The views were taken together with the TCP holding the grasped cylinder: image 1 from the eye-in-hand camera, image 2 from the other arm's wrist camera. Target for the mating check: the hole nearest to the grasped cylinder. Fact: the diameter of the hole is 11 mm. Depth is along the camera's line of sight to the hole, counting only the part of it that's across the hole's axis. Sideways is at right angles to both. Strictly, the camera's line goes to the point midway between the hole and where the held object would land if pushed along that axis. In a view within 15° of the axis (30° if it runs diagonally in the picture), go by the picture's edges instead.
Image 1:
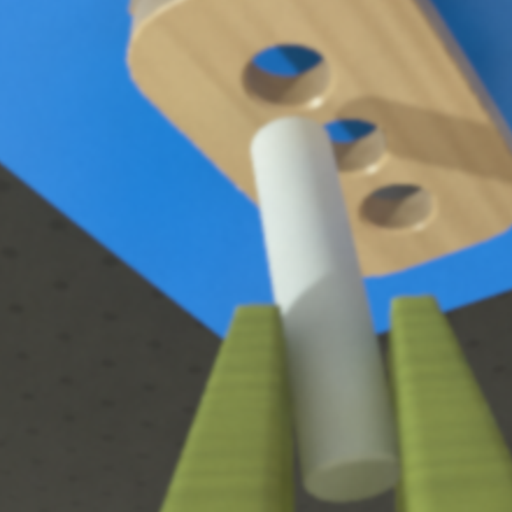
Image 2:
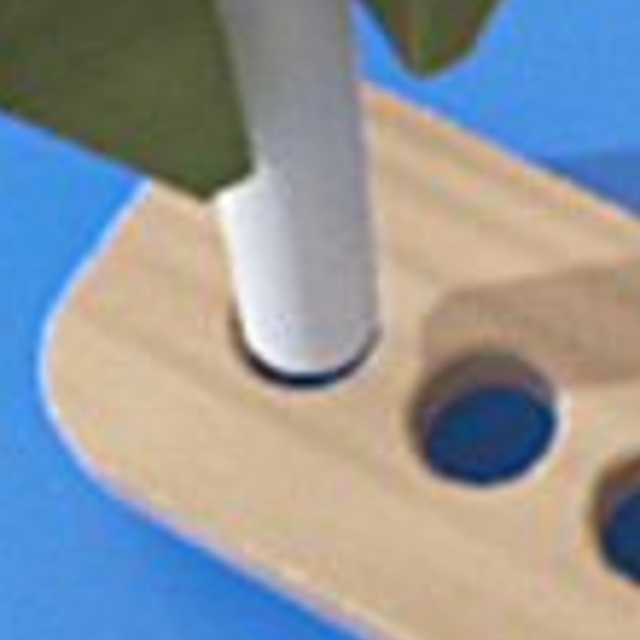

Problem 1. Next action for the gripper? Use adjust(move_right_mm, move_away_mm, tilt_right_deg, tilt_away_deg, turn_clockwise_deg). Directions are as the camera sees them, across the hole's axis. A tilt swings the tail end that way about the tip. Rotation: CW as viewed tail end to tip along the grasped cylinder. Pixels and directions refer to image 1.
adjust(0.1, -4.0, -7, 3, 0)
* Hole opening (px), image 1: (289, 79)
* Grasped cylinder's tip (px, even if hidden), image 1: (290, 143)
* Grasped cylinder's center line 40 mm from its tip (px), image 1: (344, 419)
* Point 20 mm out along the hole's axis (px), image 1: (292, 197)
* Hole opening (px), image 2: (308, 319)
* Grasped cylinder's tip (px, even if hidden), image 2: (312, 317)
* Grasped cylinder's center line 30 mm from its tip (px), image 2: (276, 65)
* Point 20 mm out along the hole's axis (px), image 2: (259, 192)
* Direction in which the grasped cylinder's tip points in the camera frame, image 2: [-0.06, 0.37, 0.93]
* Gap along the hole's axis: 7.6 mm
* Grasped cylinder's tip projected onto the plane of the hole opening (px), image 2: (329, 362)
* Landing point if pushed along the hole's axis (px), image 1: (288, 101)

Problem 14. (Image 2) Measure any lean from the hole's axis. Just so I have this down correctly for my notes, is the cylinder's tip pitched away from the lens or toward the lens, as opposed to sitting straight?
Toward

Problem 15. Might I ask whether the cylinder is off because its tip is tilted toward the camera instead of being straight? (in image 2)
Yes
